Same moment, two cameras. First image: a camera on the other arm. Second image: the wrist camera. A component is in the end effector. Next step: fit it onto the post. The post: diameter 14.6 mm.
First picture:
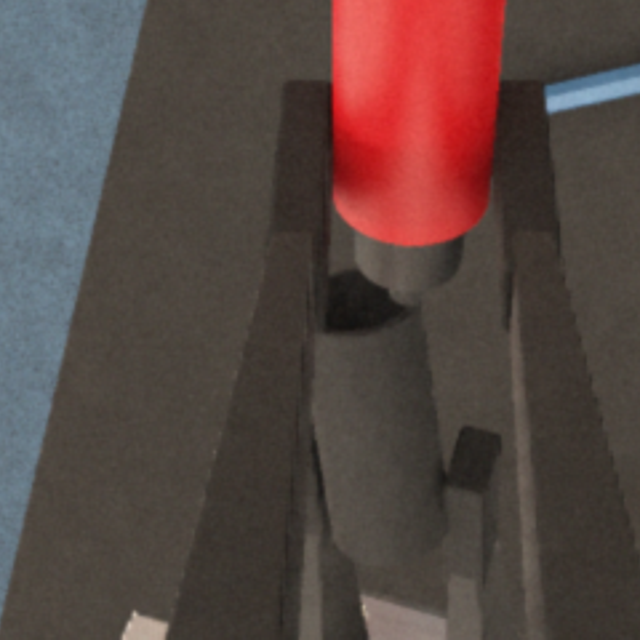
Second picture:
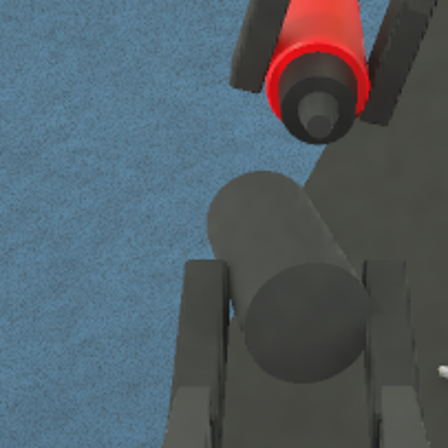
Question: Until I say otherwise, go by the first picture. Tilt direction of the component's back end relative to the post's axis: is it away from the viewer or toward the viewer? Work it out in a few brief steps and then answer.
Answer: Leading end at (357,299)
30 mm back along its center line: (384,475)
If it were straight, that would be at (355,446)
The difference has a component of 32.4 px toward the viewer
At about 5.4 px/mm, that's 32.4 / 5.4 = 6.0 mm
Its back end leans asin(6.0 / 30) = 12° that way, so its leading end points away from the viewer
Answer: toward
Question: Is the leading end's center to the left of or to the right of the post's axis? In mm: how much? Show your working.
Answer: Leading end at (357,299), post at (407,292)
Gap along the axis ≈ 13.8 mm
Pushed straight on, it lands at (358,223)
Its miss has a component of 50.3 px to the left
Scale that way ≈ 7.66 px/mm
Offset = 50.3 / 7.66 = 6.6 mm
Answer: 6.6 mm left
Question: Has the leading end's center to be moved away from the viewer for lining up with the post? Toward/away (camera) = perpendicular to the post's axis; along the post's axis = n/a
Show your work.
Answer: The first picture: leading end at (357,299), post at (407,292)
The second picture: leading end at (259,221), post at (319,126)
Let g be the gap along the axis, d the offset away from the first picture's camera, and s the offset to the right in the first picture
s ≈ -6.6 mm
In the first picture it looks 1.2 mm out along the axis: 0.72 g - 0.69 d - 0.02 s = 1.2
In the second picture it looks 15.0 mm out along the axis: 0.43 g + 0.85 d + 0.3 s = 15.0
Solving: g = 13.9 mm, d = 12.9 mm
Answer: no
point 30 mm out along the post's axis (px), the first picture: (400,453)
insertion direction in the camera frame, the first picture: [0.03, -0.85, -0.53]
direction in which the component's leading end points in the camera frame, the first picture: [-0.12, -0.93, -0.35]
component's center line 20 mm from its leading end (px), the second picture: (282,269)
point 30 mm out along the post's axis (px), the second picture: (323,214)
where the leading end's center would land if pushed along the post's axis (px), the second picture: (261,181)
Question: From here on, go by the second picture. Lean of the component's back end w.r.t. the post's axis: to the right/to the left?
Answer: right
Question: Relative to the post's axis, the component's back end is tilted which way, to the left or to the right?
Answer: right
